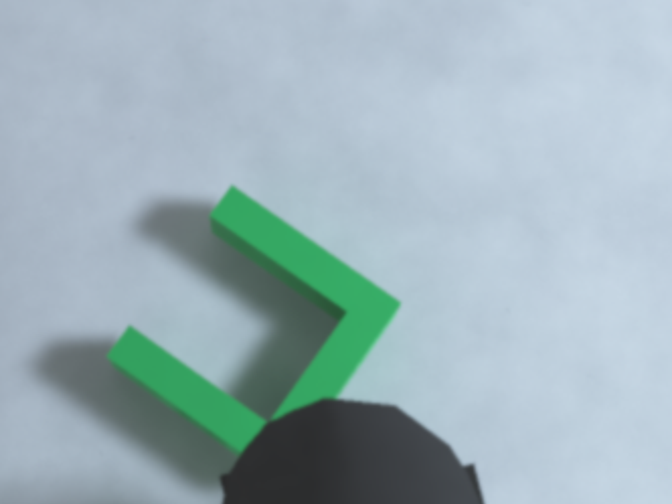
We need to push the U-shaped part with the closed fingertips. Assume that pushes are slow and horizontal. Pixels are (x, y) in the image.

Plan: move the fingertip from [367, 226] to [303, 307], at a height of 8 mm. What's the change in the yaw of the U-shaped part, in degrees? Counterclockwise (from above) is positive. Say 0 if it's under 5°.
0
